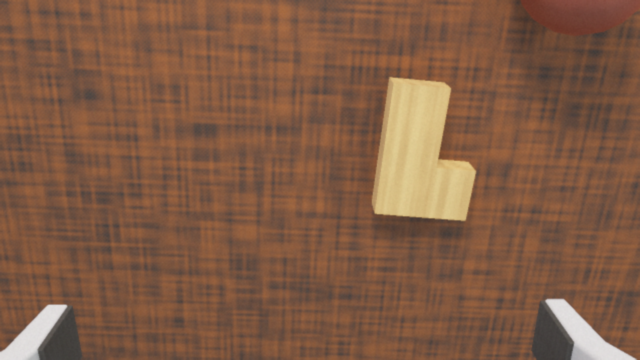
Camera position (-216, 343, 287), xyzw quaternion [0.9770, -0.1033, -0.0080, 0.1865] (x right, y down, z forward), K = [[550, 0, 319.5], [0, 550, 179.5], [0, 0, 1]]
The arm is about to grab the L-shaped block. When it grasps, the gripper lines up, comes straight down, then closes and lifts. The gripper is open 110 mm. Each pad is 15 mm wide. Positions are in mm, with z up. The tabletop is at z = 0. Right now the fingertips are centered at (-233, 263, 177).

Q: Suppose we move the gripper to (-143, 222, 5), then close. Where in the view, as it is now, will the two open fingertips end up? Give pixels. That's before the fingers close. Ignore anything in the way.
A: (383, 165) and (582, 164)

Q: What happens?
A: A finger hits the L-shaped block on the way in.
